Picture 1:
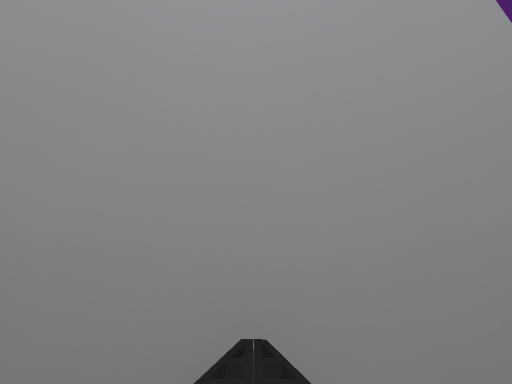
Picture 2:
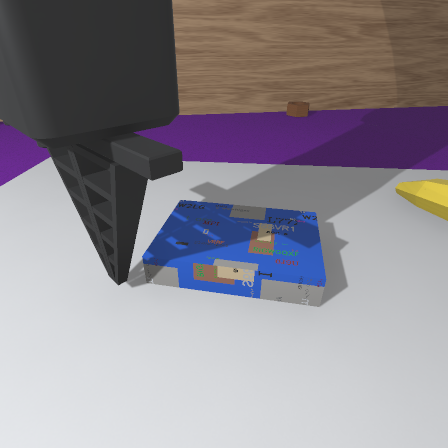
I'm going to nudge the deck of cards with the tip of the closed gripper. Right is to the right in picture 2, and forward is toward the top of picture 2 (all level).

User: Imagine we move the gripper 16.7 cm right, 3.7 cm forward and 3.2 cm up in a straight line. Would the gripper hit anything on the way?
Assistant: Yes.
